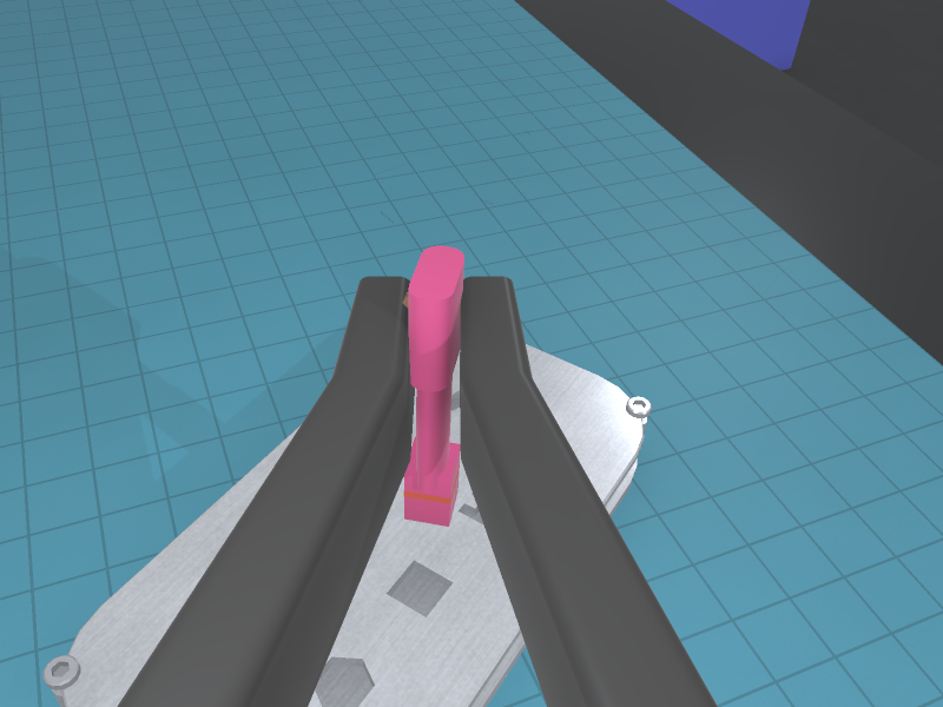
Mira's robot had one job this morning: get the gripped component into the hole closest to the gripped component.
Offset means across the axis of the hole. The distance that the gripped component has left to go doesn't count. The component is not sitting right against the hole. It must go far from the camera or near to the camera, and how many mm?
Near to the camera, by 2.5 mm.

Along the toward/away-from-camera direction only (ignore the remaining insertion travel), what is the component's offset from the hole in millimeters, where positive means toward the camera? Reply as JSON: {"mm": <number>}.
{"mm": -2.5}

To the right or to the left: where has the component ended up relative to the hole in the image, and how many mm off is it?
To the right, 1.9 mm

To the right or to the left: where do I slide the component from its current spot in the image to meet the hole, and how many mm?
To the left, 1.9 mm

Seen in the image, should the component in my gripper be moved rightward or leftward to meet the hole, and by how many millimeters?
Leftward, 1.9 mm

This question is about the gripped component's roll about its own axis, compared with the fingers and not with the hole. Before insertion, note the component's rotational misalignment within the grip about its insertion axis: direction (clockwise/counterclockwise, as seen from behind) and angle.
Clockwise, 10°

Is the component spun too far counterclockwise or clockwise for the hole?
Counterclockwise

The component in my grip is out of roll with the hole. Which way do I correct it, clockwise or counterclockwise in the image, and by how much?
Clockwise, by 22°.

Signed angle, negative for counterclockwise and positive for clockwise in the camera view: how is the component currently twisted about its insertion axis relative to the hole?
-22°
